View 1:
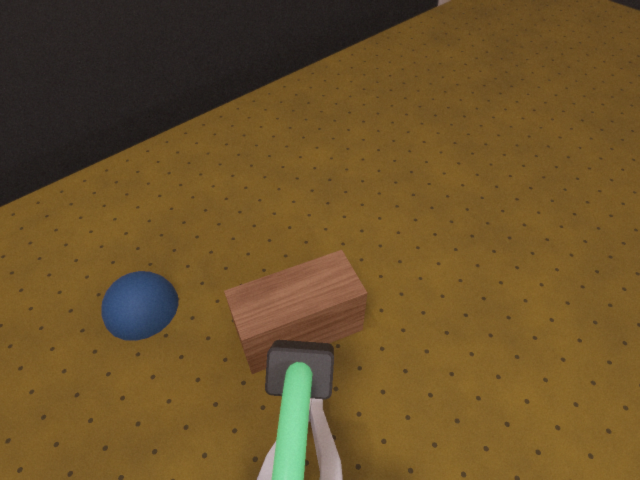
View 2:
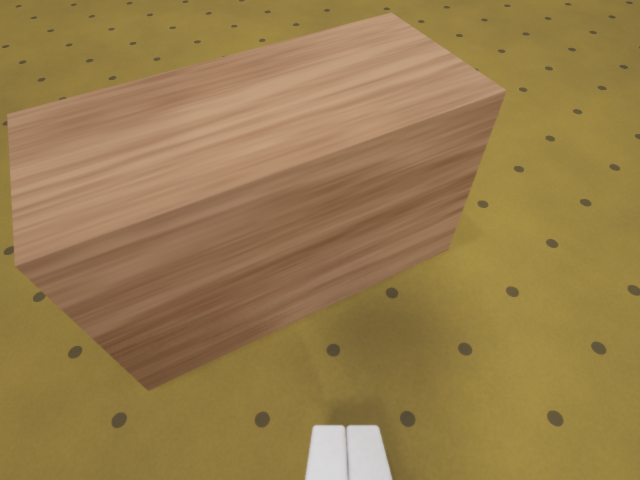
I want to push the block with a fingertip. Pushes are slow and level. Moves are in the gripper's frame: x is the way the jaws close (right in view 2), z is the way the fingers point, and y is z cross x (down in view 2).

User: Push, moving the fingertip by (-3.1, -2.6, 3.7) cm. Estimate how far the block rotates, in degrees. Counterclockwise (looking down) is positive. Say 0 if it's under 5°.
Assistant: -18

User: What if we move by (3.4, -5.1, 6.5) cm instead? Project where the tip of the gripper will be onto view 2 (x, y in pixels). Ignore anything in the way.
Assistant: (443, 163)

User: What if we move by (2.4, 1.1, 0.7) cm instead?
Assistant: (449, 464)

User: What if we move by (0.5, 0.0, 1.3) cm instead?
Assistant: (363, 405)
